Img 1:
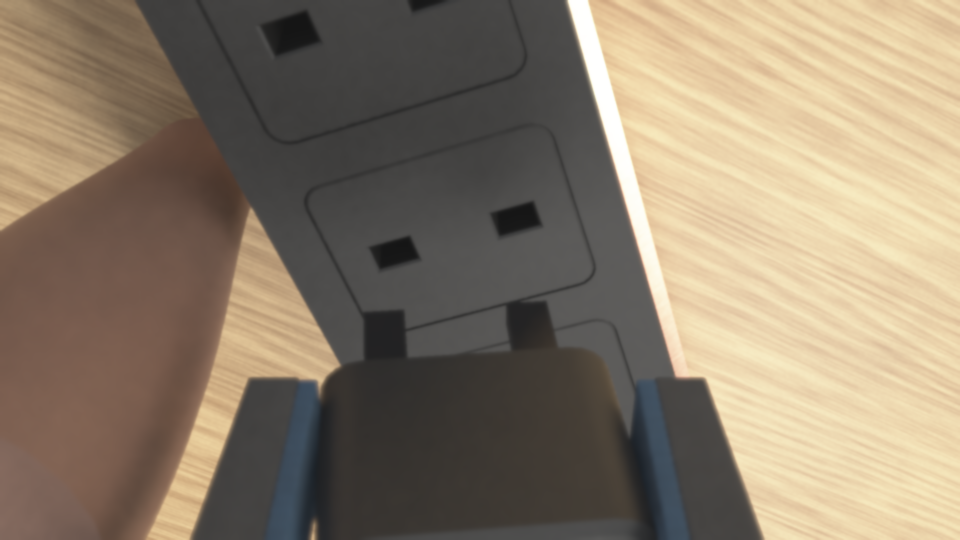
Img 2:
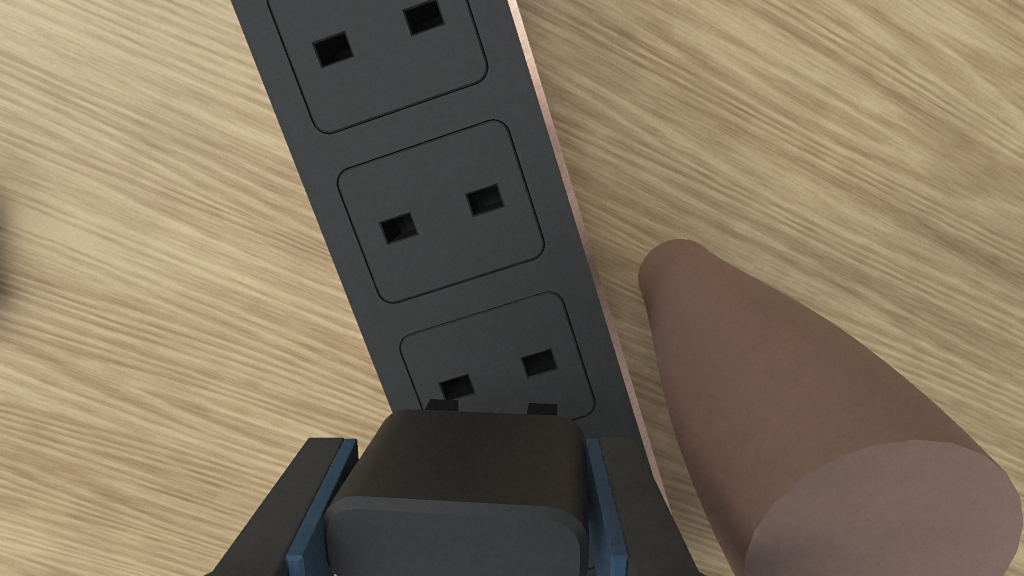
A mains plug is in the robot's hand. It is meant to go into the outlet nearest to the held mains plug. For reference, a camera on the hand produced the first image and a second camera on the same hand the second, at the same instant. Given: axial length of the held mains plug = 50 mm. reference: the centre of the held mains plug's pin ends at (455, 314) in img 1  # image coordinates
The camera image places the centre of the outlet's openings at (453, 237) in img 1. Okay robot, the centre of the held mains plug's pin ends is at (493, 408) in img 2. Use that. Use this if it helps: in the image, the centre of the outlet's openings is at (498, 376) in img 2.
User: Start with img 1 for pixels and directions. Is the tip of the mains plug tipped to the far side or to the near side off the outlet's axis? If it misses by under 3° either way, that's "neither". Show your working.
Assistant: Tip at (455, 314)
30 mm back along its center line: (473, 456)
If it were straight, that would be at (456, 461)
The difference has a component of 4.5 px to the near side
At about 5.12 px/mm, that's 4.5 / 5.12 = 0.9 mm
Its tail end leans asin(0.9 / 30) = 2° that way, so its tip points to the far side
So: neither
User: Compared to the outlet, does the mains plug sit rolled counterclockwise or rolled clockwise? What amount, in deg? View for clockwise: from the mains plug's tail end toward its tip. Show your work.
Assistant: Across its tip, its midline runs from (364, 319) to (545, 308)
Matched to the outlet, that would run from (370, 341) to (542, 286)
So it's rolled about 18° clockwise
So: 18° clockwise
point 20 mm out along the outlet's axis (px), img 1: (454, 313)
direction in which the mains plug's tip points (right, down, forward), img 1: [-0.10, -0.59, 0.80]
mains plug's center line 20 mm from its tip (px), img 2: (480, 453)
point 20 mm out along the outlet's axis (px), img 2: (494, 408)
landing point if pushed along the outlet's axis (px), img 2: (497, 376)
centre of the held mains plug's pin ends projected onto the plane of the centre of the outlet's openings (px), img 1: (455, 237)
